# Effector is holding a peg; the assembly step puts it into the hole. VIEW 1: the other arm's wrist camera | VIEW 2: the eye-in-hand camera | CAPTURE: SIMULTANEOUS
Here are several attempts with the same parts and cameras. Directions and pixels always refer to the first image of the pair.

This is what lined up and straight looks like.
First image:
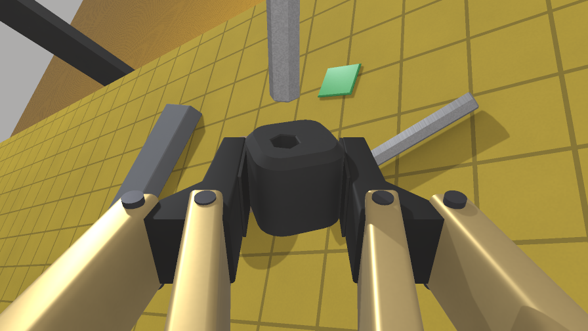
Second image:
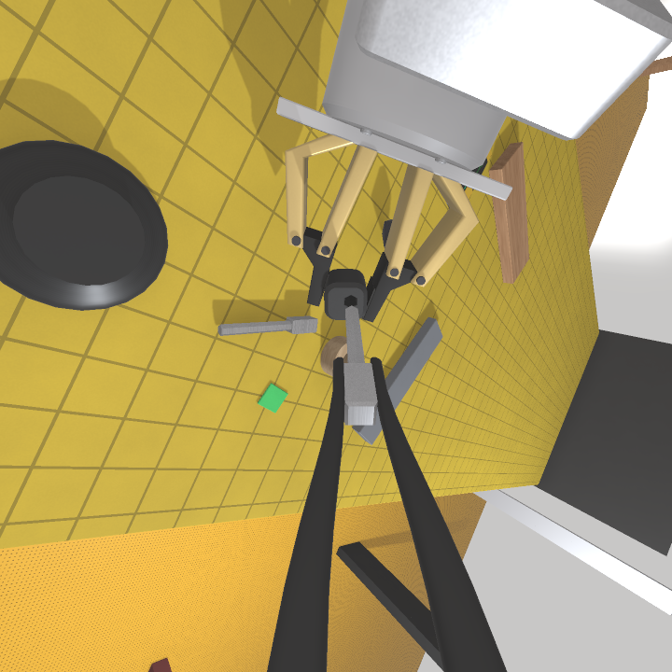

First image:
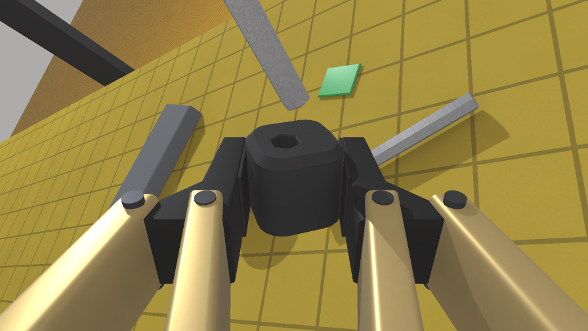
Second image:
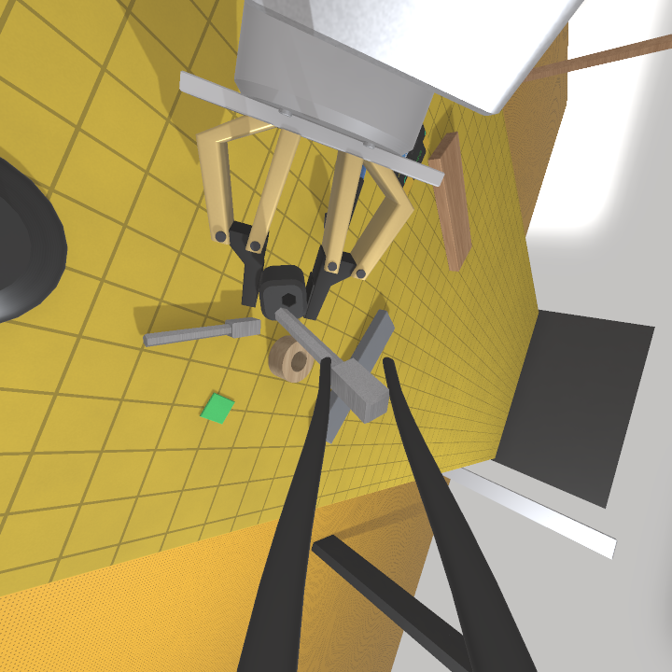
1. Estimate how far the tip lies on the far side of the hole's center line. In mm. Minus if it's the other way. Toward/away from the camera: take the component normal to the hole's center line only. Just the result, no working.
3.9

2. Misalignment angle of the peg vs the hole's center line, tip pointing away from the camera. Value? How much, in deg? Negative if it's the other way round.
5

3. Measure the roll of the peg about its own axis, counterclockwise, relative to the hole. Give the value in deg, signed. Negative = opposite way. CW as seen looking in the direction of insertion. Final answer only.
0

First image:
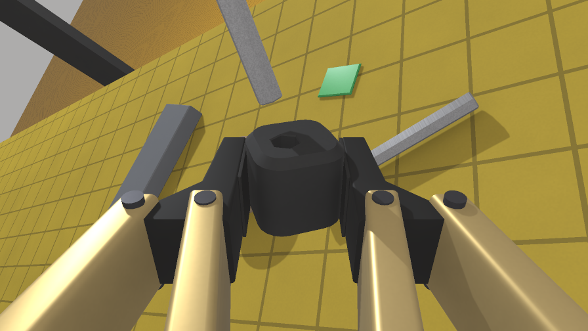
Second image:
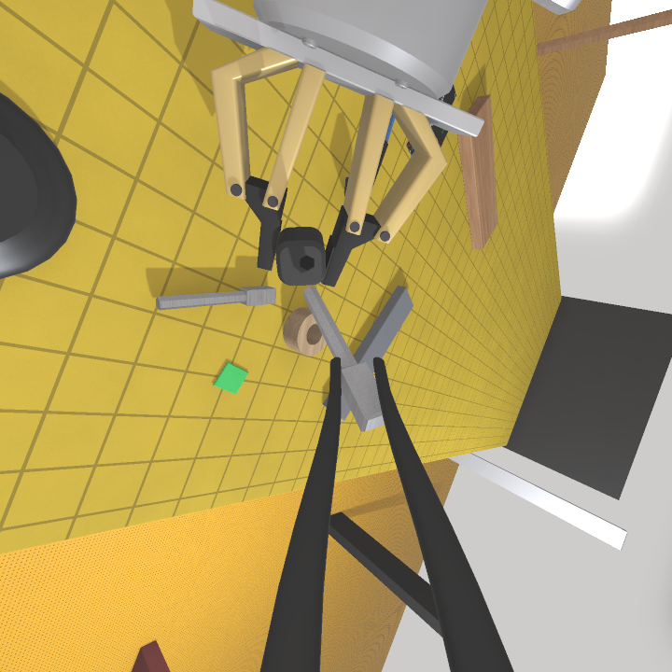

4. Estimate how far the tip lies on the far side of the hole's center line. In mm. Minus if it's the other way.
10.9

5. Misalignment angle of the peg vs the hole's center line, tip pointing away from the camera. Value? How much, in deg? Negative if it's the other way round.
-8

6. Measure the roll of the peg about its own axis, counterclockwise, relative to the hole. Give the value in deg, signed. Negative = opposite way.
0

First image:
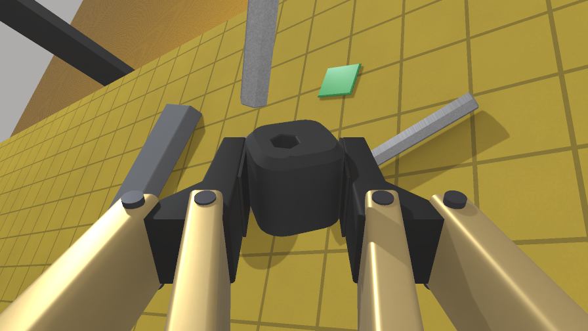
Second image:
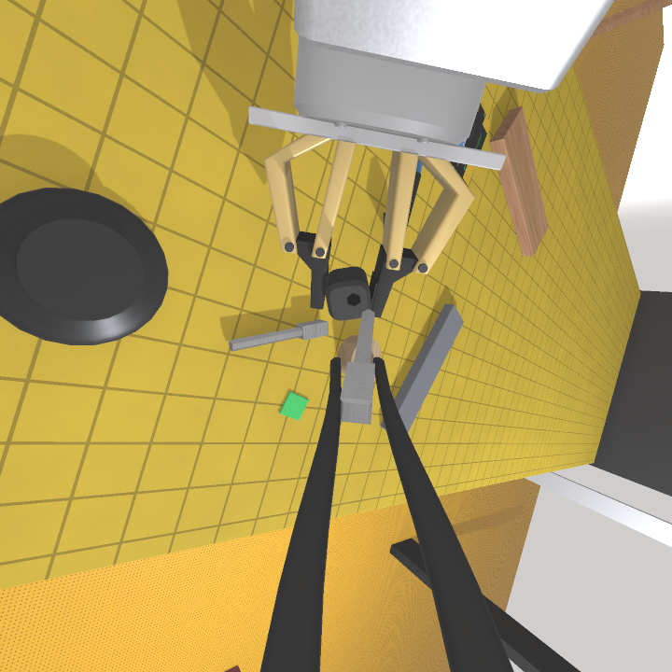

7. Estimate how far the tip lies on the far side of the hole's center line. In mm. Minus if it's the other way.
3.5

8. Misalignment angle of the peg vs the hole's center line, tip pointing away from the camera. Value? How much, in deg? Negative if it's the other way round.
1

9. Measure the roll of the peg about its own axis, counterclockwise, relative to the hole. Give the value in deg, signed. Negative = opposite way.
-9

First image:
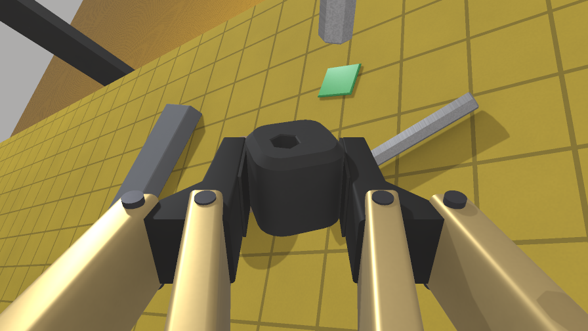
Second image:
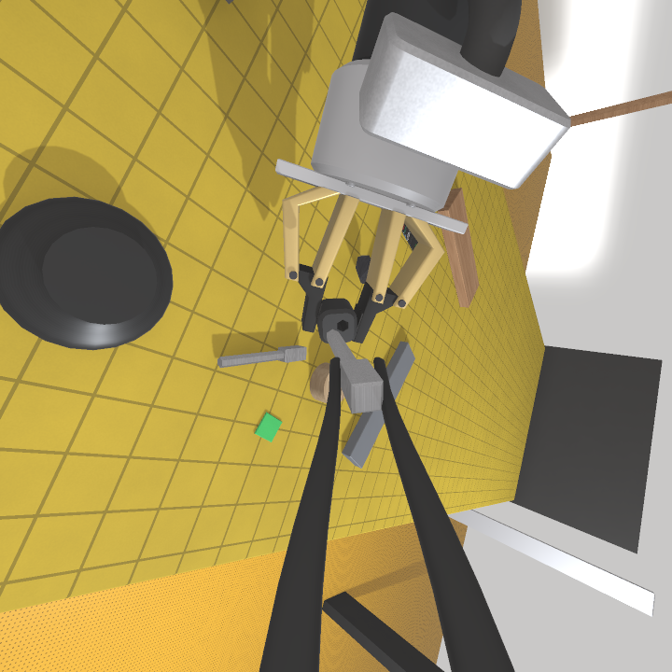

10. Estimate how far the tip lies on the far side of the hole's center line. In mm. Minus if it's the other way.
-2.7

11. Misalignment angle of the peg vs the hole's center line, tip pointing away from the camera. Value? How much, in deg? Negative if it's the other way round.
9

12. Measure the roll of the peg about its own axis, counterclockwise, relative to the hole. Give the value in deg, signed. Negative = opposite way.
-1

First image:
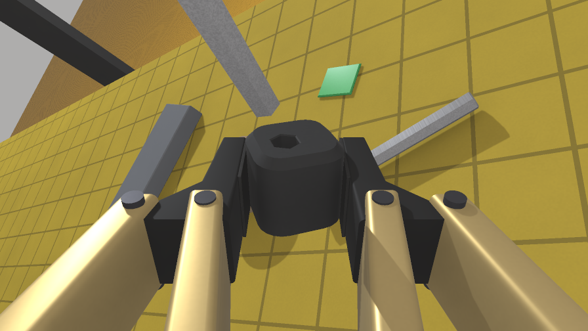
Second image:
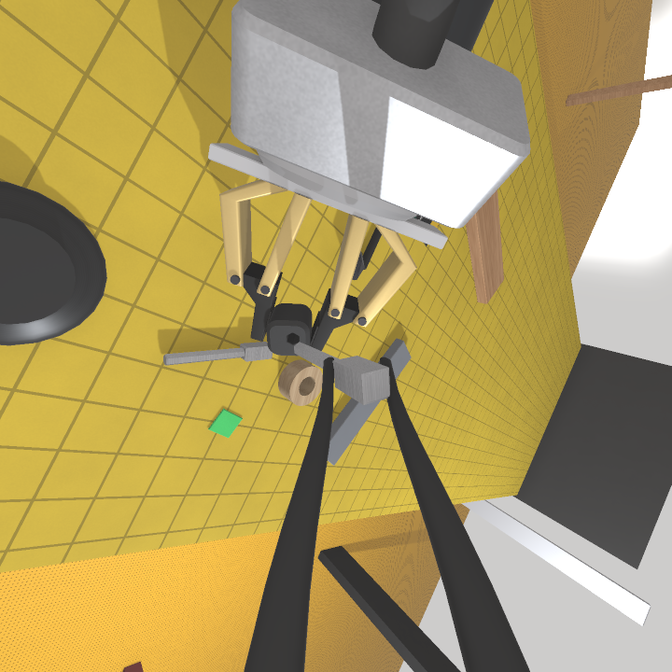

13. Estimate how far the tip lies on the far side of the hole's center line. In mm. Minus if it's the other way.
-2.1

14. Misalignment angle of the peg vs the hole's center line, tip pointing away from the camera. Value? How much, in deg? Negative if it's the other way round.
30

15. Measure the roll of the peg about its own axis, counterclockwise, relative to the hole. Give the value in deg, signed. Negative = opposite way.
2
